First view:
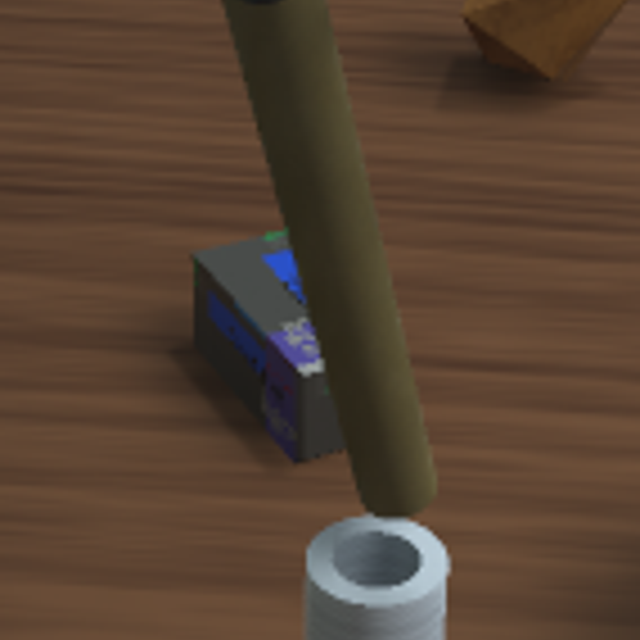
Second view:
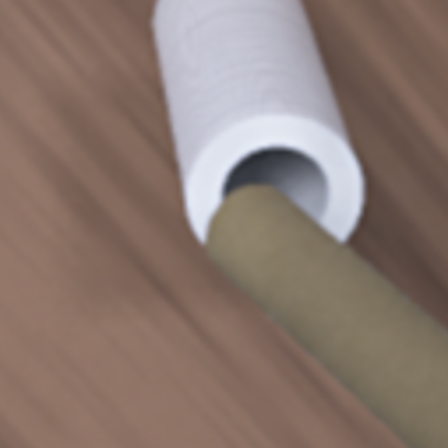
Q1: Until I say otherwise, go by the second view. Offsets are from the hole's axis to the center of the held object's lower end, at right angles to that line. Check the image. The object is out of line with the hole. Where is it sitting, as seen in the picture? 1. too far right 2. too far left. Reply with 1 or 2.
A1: 2
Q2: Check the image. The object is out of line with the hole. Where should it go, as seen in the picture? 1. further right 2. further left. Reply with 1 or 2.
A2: 1
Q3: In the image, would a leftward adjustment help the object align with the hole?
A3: No
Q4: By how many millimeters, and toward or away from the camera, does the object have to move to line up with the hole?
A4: 0.8 mm away from the camera.
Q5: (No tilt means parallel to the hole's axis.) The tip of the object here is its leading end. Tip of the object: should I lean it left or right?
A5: Right.
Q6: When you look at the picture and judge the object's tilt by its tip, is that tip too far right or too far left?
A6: The tip is too far left.
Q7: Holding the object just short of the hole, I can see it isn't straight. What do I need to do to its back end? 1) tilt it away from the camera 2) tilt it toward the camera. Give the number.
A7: 2
